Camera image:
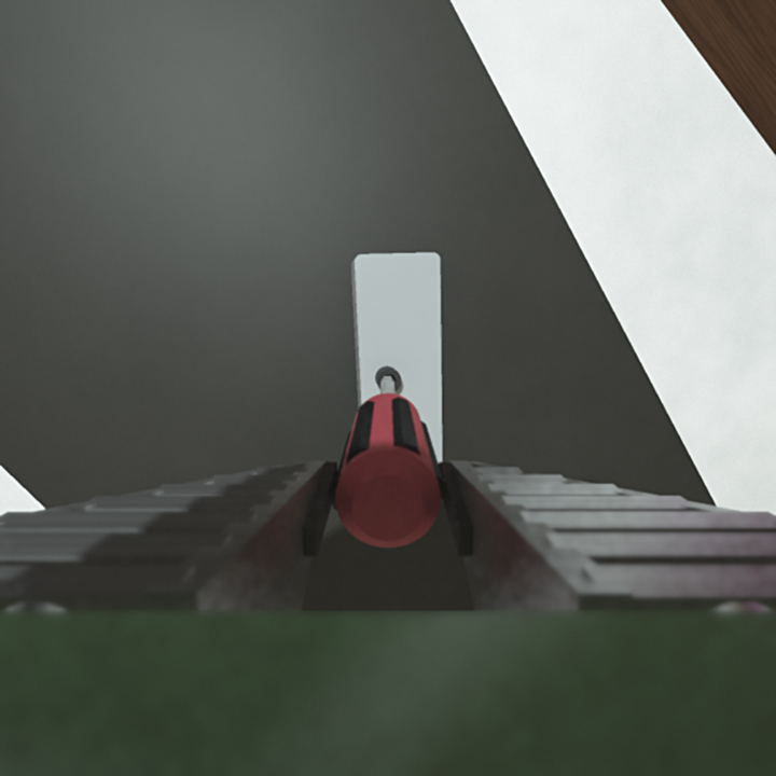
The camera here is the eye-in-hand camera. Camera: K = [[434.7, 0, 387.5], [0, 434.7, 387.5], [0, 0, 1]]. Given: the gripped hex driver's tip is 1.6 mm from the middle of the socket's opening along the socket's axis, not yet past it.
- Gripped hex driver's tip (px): (387, 381)
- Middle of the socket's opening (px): (389, 381)
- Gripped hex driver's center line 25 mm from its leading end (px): (387, 395)
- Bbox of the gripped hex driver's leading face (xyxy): [381, 376, 393, 387]
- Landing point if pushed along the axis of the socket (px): (387, 381)
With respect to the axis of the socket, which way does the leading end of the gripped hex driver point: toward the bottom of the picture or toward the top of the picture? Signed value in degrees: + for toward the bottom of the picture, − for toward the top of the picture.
0
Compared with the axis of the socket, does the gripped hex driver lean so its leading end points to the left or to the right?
Right
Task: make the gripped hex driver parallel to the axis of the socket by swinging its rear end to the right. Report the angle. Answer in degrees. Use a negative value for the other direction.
8
